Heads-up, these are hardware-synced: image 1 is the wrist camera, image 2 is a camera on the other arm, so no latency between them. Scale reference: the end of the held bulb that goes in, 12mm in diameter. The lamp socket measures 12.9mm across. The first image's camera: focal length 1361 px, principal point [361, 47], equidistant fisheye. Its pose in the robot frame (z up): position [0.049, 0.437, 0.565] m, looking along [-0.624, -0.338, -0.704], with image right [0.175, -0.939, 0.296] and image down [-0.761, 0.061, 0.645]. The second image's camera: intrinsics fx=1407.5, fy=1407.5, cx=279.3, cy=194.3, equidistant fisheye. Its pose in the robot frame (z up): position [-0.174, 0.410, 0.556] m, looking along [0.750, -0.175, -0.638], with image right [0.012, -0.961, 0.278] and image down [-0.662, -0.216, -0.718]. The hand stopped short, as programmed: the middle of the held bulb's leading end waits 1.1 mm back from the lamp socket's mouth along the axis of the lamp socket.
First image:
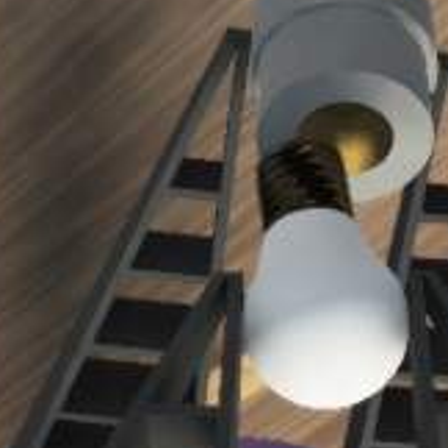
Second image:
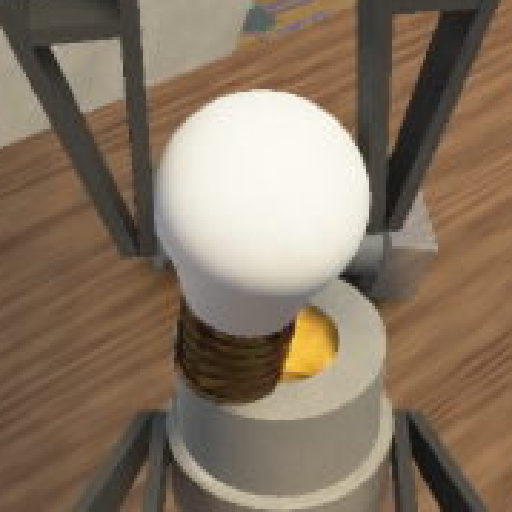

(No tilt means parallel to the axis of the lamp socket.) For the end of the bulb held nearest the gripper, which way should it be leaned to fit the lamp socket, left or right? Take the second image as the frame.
left
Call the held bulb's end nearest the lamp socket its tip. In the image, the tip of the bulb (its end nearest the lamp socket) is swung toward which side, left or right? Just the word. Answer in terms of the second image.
left
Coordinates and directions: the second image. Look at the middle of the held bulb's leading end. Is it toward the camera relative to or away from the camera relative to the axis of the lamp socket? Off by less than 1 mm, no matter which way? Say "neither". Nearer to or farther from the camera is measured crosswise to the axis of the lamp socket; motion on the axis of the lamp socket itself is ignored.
toward
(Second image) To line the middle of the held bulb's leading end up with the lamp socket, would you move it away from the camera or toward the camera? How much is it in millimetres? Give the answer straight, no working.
4.4 mm away
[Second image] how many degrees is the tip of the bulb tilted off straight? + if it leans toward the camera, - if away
-5°
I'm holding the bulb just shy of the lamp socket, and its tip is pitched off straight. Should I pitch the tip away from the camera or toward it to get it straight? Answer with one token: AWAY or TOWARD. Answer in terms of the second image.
TOWARD
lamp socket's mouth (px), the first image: [344, 139]
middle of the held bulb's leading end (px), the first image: [299, 166]
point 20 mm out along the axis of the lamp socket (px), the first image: [347, 253]
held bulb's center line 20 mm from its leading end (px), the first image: [320, 290]
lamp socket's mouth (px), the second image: [279, 339]
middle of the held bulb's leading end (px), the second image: [229, 362]
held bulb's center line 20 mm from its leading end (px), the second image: [253, 234]
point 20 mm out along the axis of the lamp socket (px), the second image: [279, 198]
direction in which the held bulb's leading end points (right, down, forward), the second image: [-0.14, 0.69, 0.70]
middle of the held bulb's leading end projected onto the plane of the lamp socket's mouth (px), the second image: [229, 369]
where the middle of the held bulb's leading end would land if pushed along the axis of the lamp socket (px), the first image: [299, 160]
